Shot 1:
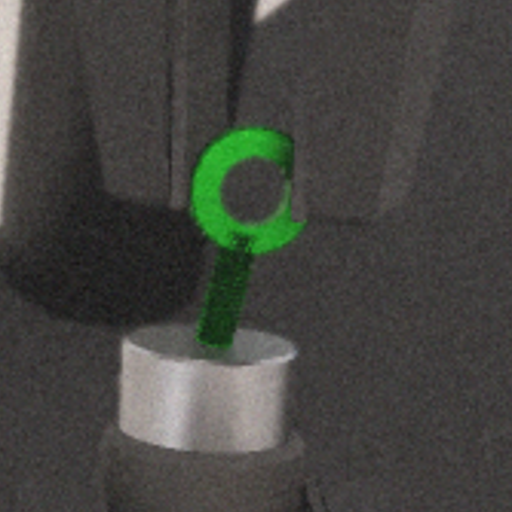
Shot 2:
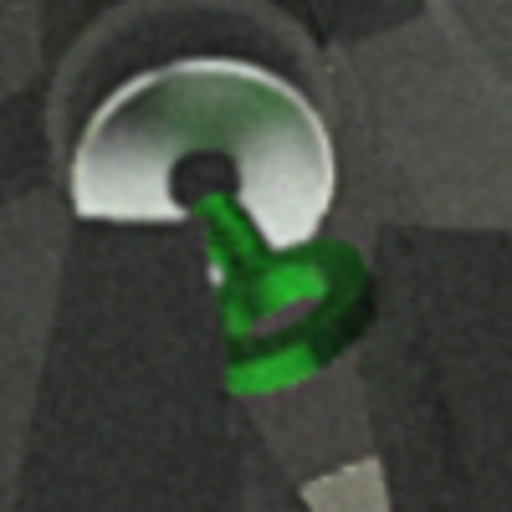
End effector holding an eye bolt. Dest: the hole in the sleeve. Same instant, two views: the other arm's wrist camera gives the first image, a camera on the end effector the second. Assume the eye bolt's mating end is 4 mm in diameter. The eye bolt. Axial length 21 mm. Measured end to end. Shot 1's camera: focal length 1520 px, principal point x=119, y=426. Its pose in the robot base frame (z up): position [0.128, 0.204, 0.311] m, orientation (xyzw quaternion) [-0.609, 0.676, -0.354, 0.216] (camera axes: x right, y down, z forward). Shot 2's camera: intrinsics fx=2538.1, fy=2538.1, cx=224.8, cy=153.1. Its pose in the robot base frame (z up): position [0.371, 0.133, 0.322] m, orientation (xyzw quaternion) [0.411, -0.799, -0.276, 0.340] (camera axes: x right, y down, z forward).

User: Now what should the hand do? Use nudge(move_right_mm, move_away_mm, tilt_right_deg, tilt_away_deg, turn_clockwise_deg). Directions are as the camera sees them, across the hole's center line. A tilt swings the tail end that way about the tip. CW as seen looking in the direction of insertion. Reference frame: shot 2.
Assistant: nudge(-0.5, -2.6, -10, 2, 0)
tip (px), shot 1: x=213, y=343
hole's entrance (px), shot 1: x=210, y=342
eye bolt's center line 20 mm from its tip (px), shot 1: x=265, y=141
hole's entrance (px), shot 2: x=204, y=182
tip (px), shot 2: x=219, y=218
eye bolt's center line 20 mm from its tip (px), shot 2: x=304, y=349
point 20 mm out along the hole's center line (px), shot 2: x=233, y=333
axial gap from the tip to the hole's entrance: 0.5 mm
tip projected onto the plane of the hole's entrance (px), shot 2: x=218, y=215
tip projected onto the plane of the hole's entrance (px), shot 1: x=212, y=348
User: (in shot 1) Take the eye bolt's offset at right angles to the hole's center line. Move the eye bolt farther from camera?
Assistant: Yes
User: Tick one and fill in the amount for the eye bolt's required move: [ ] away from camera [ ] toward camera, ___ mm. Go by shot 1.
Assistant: Away from camera, 2.7 mm
